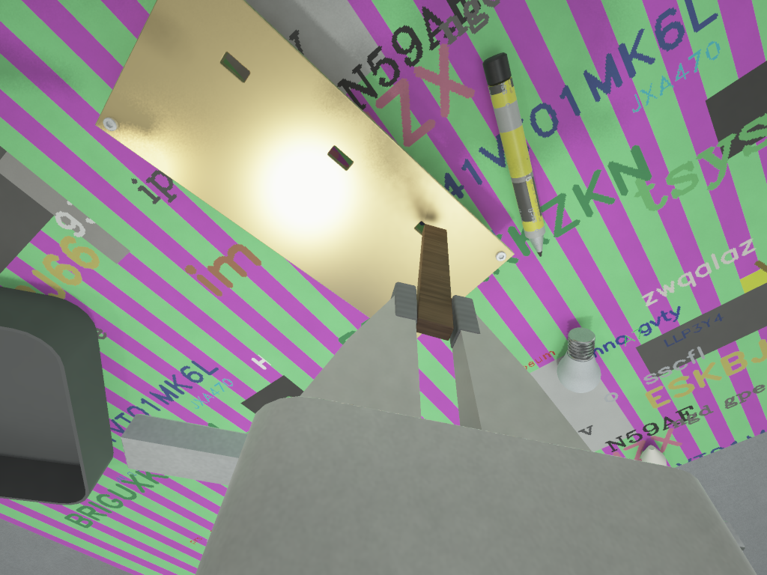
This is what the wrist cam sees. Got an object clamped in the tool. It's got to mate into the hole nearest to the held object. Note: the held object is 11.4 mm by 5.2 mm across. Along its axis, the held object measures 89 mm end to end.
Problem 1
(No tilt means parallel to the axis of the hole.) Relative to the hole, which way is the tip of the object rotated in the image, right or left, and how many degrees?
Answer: Right, 6 degrees
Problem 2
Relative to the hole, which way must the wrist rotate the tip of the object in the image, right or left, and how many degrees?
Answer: Left, 6 degrees
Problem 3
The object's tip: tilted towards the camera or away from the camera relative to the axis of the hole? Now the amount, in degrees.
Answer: 6 degrees away
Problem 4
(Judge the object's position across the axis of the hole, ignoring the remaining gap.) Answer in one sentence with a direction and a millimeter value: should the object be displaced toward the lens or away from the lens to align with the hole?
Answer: It should be displaced 3.2 mm away from the lens.
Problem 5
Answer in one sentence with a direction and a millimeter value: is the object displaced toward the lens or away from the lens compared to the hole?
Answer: It is displaced 3.2 mm toward the lens.
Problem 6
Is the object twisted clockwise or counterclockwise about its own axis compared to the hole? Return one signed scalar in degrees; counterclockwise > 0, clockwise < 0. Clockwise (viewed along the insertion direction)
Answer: 28
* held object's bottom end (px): (434, 231)
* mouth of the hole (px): (425, 231)
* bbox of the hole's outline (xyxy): [414, 221, 437, 241]
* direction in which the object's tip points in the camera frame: [0.12, -0.46, 0.88]
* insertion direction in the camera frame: [-0.02, -0.52, 0.86]
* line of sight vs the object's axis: 20 degrees
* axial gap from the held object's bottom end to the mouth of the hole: 9.9 mm
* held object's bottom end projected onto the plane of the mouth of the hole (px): (432, 223)
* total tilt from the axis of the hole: 9 degrees
